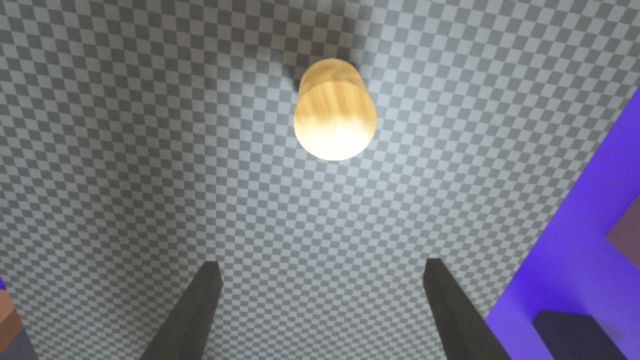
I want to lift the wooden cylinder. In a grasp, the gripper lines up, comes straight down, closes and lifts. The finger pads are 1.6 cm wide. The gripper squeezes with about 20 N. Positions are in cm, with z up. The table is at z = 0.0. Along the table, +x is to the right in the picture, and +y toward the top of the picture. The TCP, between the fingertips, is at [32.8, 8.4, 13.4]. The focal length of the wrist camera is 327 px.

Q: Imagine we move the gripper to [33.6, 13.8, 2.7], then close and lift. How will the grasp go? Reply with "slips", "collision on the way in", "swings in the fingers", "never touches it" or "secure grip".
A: secure grip

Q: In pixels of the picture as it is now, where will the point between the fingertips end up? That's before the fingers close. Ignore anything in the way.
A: [332, 81]

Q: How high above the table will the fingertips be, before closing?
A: 2.7 cm

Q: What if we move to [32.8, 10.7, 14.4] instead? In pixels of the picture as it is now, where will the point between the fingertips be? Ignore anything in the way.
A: [322, 244]

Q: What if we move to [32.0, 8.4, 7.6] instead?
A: [307, 196]
